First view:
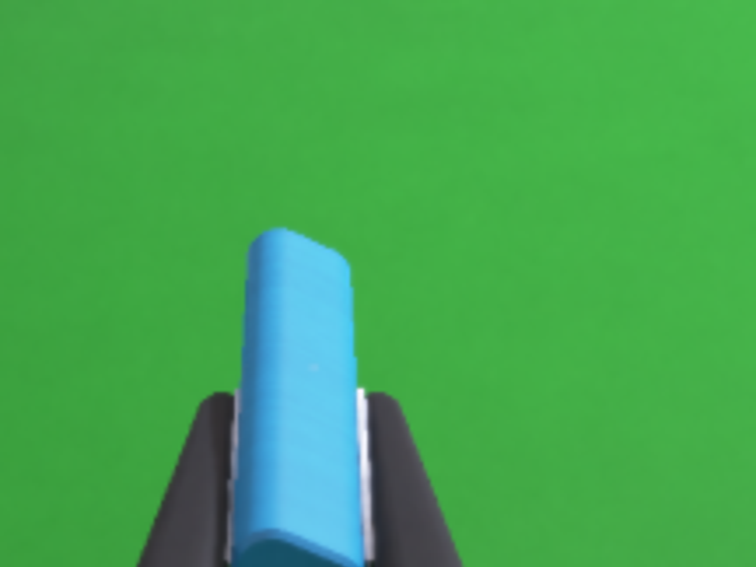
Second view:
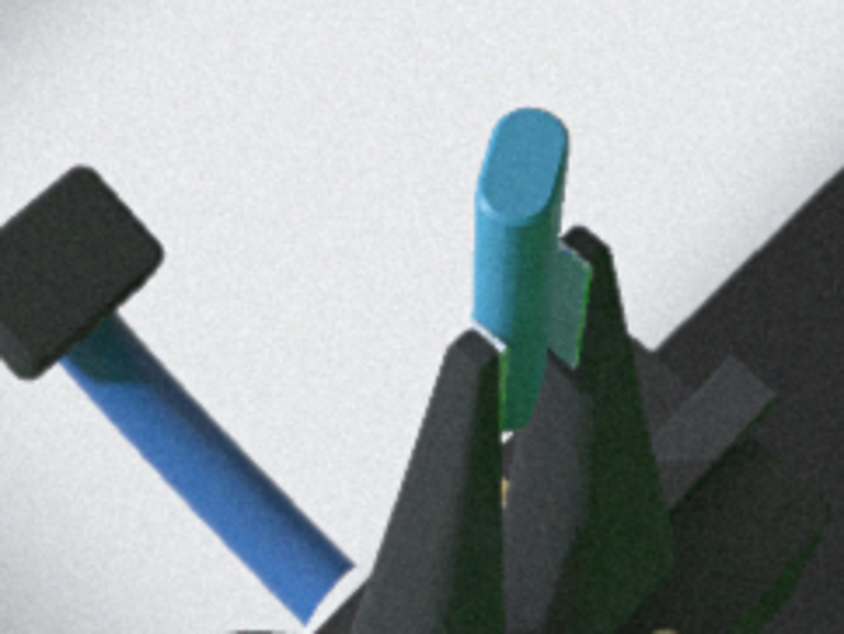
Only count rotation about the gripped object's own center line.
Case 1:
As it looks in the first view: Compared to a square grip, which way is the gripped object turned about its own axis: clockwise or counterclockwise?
Clockwise
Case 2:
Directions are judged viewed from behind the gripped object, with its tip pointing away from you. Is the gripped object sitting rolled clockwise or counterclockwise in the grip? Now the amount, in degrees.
Clockwise, 28°
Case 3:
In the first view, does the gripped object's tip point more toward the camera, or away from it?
Away
